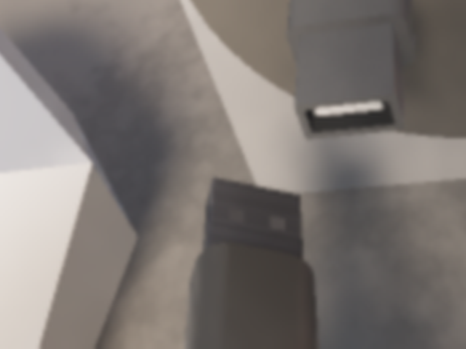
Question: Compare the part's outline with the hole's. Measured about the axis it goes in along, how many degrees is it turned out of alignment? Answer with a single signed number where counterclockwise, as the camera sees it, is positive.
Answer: -29 degrees

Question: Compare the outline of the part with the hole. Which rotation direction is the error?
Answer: Clockwise

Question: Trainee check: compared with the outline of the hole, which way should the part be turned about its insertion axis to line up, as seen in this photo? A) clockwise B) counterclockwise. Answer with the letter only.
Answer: B

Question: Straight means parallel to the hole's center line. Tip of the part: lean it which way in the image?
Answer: Right

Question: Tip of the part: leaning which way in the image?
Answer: Left

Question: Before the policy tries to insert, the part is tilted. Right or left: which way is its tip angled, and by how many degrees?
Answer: Left, 5 degrees

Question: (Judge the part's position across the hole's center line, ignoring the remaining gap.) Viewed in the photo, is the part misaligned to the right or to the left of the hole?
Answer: Left

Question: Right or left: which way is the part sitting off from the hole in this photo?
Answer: left

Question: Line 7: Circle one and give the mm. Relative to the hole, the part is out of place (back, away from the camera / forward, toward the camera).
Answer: Back, away from the camera, 2 mm

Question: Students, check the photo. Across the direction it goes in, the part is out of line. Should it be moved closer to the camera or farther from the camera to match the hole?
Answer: Closer

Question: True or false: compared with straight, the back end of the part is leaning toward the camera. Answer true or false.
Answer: true

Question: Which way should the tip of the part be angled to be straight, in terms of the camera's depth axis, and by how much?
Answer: Toward the camera, 11°
